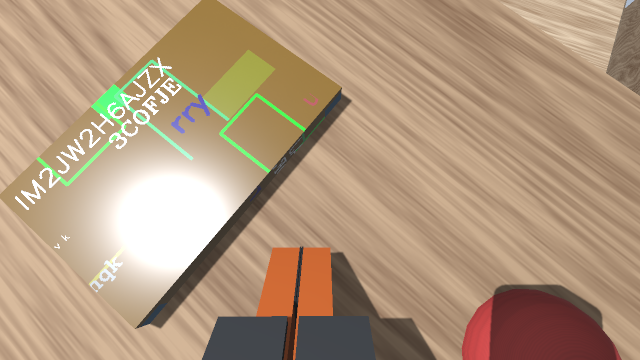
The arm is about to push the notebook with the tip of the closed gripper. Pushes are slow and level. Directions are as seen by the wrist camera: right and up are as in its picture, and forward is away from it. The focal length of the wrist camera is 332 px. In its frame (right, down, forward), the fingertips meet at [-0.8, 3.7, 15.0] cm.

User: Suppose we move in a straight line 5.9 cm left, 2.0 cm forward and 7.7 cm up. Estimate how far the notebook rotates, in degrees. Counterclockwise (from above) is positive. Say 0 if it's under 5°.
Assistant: 23
